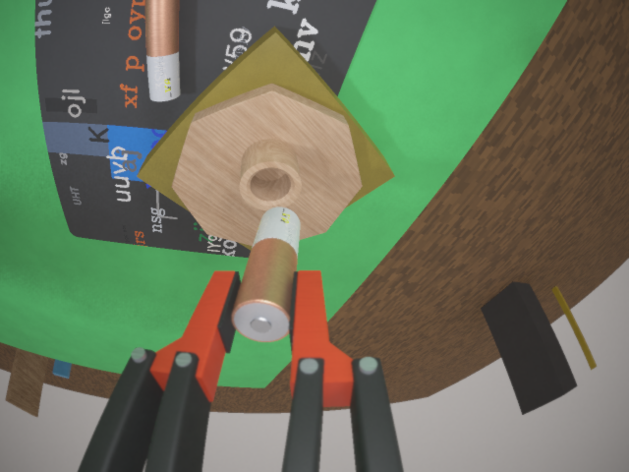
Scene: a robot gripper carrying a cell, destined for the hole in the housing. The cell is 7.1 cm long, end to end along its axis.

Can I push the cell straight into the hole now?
No. Tilt the cell's rear end 8° right and 17° away from the camera, pivoting on its leading end. Move the cell 4.0 mm left and 4.9 mm towards the camera. Then push it straight in.
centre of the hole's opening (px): [270, 187]
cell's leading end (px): [280, 224]
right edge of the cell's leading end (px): [300, 224]
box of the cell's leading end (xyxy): [260, 206, 300, 241]
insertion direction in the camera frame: [-0.14, -0.73, 0.67]
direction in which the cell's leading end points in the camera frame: [0.00, -0.51, 0.86]
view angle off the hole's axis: 38°
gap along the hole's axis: 25.7 mm
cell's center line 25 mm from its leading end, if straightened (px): [283, 262]
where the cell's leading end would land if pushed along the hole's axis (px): [277, 193]
